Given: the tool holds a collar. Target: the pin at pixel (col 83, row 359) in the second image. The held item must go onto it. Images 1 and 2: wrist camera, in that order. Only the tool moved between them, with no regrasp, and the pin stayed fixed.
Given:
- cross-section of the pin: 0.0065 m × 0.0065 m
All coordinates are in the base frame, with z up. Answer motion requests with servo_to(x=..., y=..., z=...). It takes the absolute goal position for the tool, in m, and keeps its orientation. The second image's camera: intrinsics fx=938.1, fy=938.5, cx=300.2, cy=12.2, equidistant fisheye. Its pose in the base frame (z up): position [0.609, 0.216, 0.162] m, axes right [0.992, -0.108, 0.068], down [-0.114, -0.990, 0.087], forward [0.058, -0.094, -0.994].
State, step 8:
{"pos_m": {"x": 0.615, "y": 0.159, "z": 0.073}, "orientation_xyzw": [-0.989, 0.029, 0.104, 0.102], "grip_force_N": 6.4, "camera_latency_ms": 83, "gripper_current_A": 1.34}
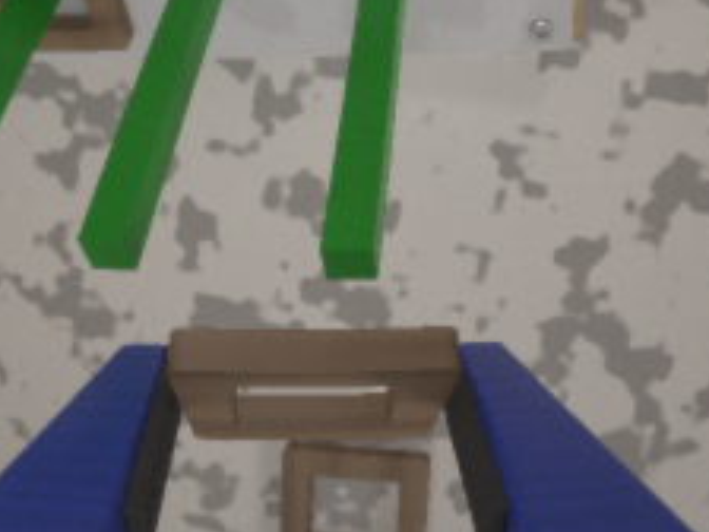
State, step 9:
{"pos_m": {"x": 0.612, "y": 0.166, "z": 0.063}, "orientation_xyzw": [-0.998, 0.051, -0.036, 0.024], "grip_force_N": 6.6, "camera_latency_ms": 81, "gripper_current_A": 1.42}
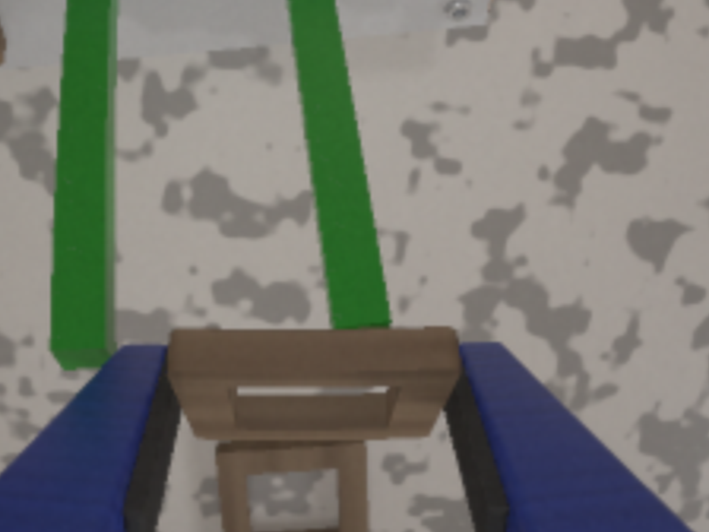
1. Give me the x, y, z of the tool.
{"x": 0.612, "y": 0.166, "z": 0.063}
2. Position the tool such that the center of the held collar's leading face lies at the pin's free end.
servo_to(x=0.586, y=0.170, z=0.061)
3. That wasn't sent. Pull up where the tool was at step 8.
{"x": 0.615, "y": 0.159, "z": 0.073}
